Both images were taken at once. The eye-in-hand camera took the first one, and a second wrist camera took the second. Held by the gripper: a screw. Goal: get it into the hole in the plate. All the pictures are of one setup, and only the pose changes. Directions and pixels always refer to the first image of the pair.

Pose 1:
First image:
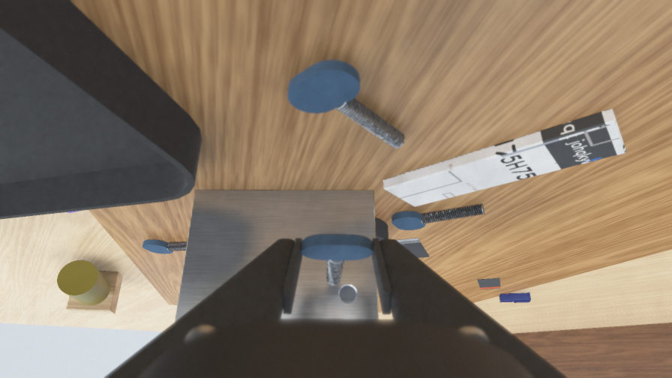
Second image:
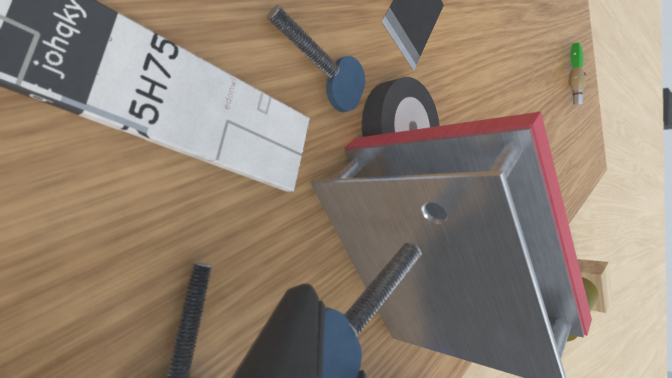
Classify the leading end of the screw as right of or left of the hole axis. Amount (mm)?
Left, 5.9 mm

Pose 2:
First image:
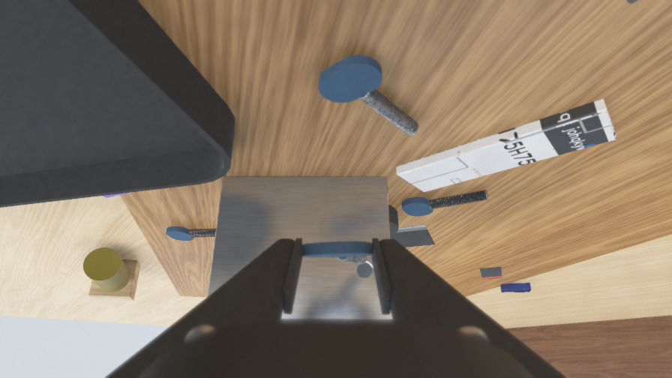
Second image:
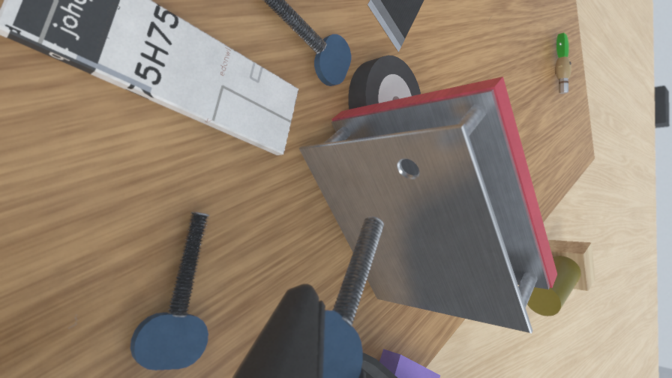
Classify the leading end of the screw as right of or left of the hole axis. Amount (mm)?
Left, 3.2 mm

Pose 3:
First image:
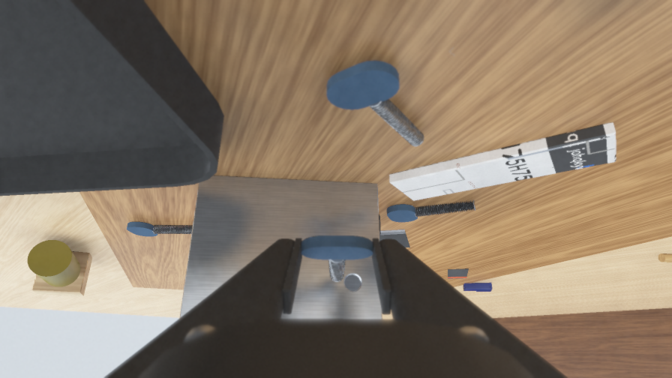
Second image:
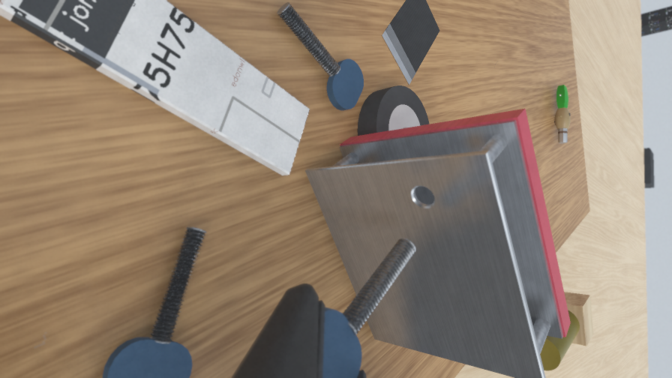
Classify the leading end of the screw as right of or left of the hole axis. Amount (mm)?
Left, 8.5 mm

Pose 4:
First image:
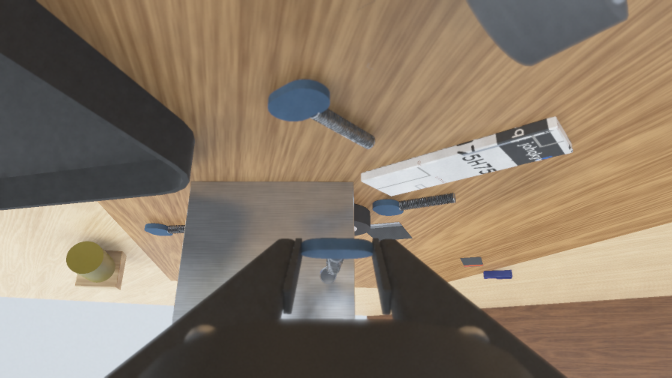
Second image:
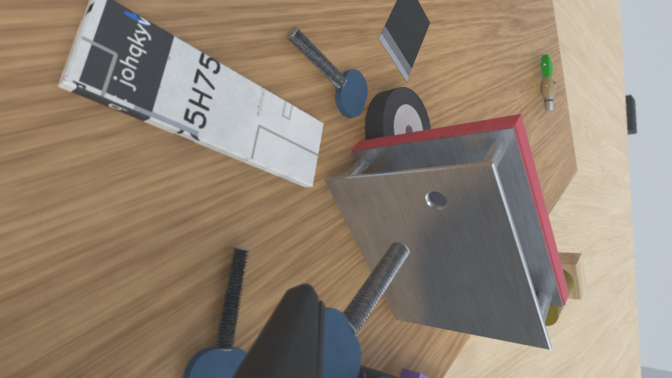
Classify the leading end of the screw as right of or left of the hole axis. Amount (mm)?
Right, 2.7 mm
